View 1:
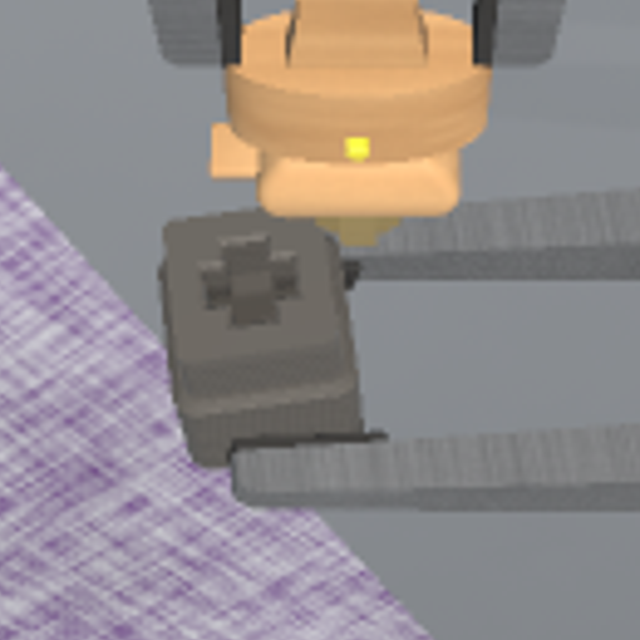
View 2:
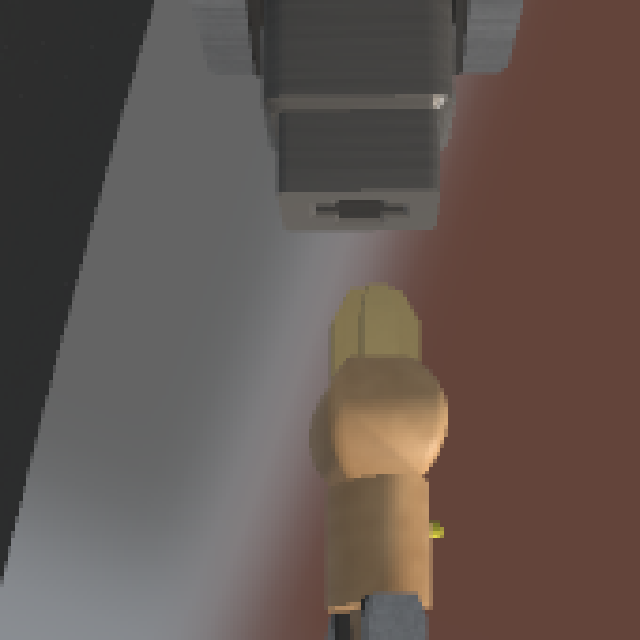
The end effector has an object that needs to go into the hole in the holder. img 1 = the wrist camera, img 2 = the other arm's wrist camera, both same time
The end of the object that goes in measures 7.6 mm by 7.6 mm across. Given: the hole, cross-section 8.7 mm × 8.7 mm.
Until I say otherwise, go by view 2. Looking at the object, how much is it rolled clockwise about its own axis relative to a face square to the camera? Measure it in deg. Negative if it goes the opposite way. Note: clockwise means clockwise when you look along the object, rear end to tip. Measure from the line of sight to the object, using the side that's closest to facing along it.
+8

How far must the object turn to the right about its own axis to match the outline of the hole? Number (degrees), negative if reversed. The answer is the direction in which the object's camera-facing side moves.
-8

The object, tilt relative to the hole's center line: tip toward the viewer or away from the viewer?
away

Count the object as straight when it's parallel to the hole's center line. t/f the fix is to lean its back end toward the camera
false

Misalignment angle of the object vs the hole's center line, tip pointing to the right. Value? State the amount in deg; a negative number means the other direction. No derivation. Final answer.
0

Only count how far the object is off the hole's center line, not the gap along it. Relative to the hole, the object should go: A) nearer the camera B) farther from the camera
B
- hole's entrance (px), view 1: (248, 280)
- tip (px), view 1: (358, 224)
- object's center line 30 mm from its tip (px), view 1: (357, 38)
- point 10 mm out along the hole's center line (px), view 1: (239, 230)
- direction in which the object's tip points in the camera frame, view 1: [-0.03, 0.46, 0.89]
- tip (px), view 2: (373, 290)
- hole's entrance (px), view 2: (359, 211)
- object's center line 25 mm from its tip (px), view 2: (377, 570)
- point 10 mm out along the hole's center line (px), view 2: (360, 312)
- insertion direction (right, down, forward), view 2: [-0.02, -0.97, 0.25]
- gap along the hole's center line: 10 mm
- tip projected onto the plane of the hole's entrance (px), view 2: (372, 182)
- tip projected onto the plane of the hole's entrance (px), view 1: (362, 276)

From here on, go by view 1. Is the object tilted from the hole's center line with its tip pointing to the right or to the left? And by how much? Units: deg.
left, 2°
